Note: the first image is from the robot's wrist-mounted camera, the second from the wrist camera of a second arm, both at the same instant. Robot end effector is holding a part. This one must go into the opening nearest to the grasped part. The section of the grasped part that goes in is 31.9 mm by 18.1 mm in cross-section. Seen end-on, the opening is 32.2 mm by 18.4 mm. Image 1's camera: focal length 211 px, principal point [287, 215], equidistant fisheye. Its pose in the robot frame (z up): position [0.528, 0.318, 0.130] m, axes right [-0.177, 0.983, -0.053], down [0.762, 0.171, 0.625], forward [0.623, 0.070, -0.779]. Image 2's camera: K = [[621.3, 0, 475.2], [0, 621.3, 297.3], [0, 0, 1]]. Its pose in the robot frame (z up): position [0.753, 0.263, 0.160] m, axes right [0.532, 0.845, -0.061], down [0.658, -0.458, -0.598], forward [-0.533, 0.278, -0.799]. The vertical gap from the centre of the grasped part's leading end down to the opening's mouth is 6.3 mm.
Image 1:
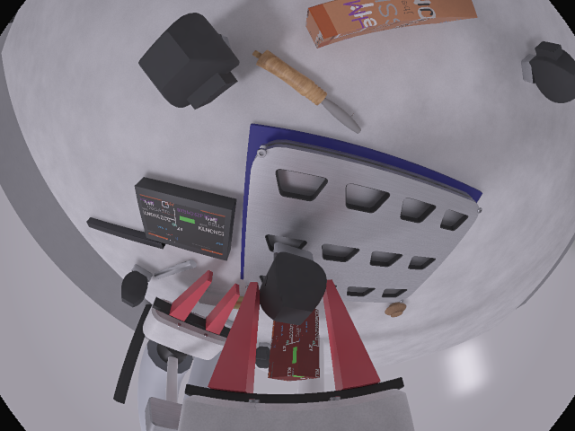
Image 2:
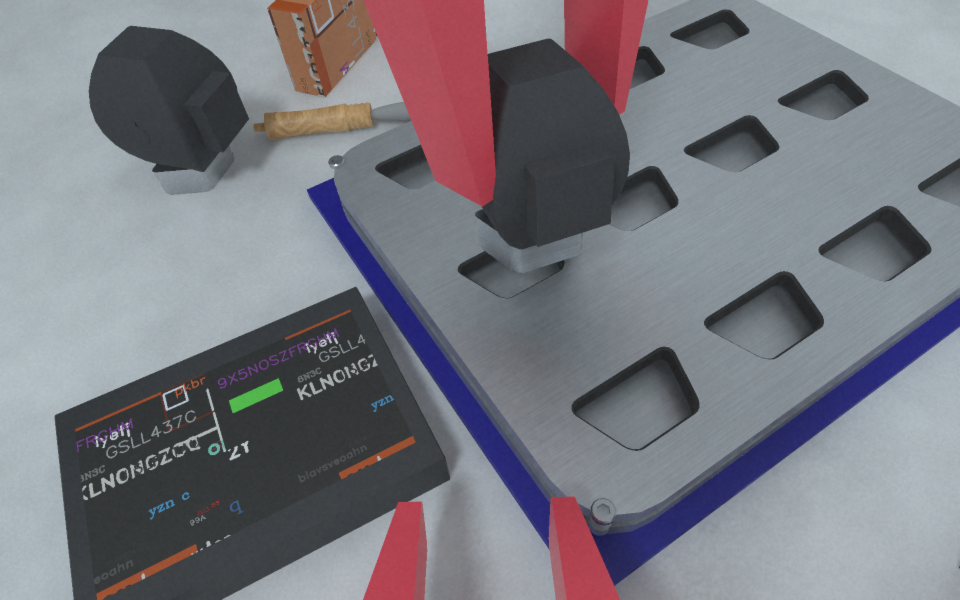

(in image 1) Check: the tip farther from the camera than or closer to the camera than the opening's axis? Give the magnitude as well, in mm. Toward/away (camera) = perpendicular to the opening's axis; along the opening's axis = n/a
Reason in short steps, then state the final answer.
Image 1: tip at [290, 254], opening at [284, 245]
Image 2: tip at [537, 246], opening at [517, 262]
Let g be the gap along the axis, d the offset away from image 1's camera, and s the offset to the right in image 1
s ≈ 5.0 mm
In image 1 it looks 6.7 mm out along the axis: 0.73 g + 0.68 d - 0.01 s = 6.7
In image 2 it looks 4.7 mm out along the axis: 0.64 g - 0.57 d + 0.51 s = 4.7
Solving: g = 6.2 mm, d = 3.2 mm
Answer: Farther, 3.2 mm
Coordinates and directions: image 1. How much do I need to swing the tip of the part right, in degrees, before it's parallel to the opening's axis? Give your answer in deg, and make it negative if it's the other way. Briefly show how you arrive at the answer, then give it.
Tip at [290, 254]
50 mm back along its center line: [291, 307]
If it were straight, that would be at [286, 312]
The difference has a component of 4.6 px right
At about 1.57 px/mm, that's 4.6 / 1.57 = 2.9 mm
Its tail end leans asin(2.9 / 50) = 3° that way, so its tip points left
Answer: 3
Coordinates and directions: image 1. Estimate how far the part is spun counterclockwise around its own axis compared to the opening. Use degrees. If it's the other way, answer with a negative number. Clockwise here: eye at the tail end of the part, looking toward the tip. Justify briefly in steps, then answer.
Across its tip, its midline runs from [272, 249] to [307, 259]
Matched to the opening, that would run from [271, 252] to [308, 257]
So it's rolled about 12° clockwise
Answer: -12
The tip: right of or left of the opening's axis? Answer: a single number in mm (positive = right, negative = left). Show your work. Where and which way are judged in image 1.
Tip at [290, 254], opening at [284, 245]
Gap along the axis ≈ 6.3 mm
Pushed straight in, it lands at [290, 249]
Its miss has a component of 6.1 px right
Scale that way ≈ 1.23 px/mm
Offset = 6.1 / 1.23 = 5.0 mm
Answer: 5.0
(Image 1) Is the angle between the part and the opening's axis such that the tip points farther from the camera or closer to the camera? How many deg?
Farther, 7°
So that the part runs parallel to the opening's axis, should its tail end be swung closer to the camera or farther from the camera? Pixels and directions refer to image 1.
Farther
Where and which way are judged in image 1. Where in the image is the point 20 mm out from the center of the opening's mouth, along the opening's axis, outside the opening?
[282, 265]
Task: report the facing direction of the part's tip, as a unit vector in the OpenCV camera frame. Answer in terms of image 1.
[-0.01, -0.52, 0.85]
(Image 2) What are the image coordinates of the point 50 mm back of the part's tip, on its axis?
[531, 88]
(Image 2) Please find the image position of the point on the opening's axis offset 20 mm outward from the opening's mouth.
[517, 216]
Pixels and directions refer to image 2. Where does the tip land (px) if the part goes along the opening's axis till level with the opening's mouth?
[537, 260]
